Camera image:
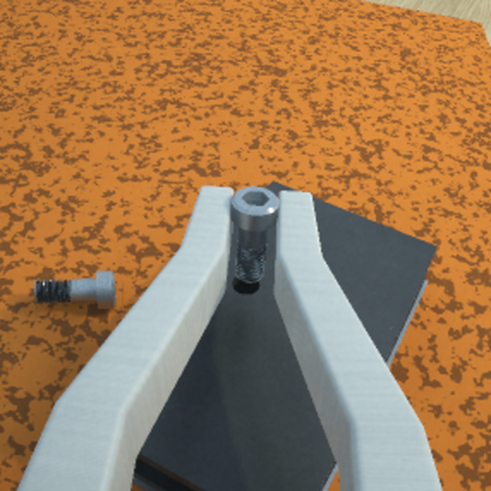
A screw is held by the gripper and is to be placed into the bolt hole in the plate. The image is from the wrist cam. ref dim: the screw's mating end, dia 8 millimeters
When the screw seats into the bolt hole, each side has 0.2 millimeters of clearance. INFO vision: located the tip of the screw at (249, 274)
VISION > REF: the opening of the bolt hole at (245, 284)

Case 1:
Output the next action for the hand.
Swing the screw's rear end 5 degrees to the near side, pivoting on its leading end. Move the screw 0.7 mm left and 5.8 mm to the far side. Then push it straight in.

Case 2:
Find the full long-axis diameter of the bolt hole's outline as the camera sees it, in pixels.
28

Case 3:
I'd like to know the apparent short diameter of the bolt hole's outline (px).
20

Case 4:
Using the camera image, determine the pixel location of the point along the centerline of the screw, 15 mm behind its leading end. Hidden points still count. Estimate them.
(252, 232)

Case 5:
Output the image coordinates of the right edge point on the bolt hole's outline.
(259, 286)

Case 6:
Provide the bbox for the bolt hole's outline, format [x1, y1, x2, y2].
[231, 274, 259, 294]

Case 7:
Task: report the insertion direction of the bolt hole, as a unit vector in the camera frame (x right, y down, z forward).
[-0.13, 0.83, 0.54]

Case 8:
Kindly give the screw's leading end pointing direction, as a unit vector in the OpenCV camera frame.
[-0.10, 0.88, 0.47]

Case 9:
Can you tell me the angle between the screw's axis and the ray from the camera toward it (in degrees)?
48

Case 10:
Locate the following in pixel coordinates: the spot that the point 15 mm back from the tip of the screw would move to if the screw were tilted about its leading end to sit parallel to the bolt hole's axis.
(254, 235)

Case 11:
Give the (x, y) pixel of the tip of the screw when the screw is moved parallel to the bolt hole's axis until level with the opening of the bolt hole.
(246, 299)
